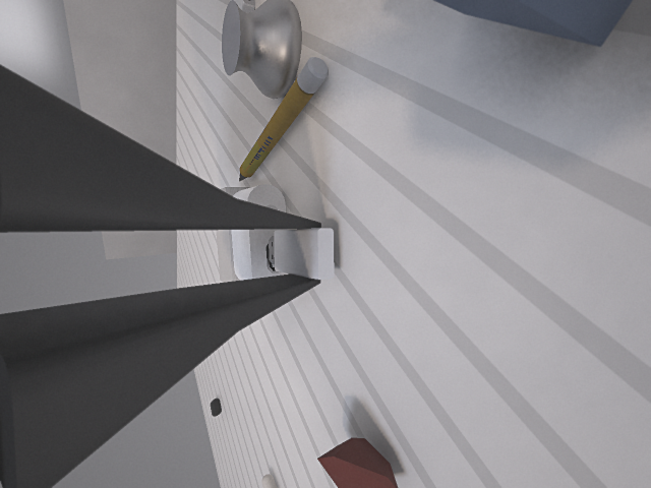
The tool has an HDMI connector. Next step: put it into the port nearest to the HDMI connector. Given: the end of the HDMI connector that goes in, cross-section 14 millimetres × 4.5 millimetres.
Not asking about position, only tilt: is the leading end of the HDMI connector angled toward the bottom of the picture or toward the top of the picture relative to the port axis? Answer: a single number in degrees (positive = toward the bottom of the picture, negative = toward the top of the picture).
+3

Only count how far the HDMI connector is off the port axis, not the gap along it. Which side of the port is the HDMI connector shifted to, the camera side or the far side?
The camera side, 2 mm.

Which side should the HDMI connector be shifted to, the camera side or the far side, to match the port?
The far side, 2 mm.

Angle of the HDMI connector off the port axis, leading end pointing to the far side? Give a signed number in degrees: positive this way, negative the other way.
-1

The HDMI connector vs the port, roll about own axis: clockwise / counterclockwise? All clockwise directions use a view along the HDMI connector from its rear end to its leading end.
clockwise

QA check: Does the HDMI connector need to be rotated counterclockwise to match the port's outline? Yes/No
Yes

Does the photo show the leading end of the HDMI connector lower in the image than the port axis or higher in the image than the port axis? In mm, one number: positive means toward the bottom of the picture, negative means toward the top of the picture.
-3

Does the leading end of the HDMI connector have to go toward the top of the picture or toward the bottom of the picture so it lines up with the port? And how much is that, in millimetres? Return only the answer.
down, 3 mm

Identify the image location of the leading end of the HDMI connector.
(272, 249)

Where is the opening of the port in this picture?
(273, 256)

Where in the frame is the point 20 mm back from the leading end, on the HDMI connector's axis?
(291, 251)

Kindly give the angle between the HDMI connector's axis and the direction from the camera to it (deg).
24 degrees

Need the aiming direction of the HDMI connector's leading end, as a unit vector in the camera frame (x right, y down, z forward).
[-0.55, -0.01, 0.83]

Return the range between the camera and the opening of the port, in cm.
16.5 cm

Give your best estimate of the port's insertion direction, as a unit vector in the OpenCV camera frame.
[-0.52, -0.06, 0.85]

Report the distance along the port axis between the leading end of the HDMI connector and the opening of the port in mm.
2 mm

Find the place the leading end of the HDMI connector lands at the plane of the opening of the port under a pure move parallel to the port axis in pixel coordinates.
(271, 249)

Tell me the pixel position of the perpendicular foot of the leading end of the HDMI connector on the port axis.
(275, 257)

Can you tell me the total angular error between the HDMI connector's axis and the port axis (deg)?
3 degrees
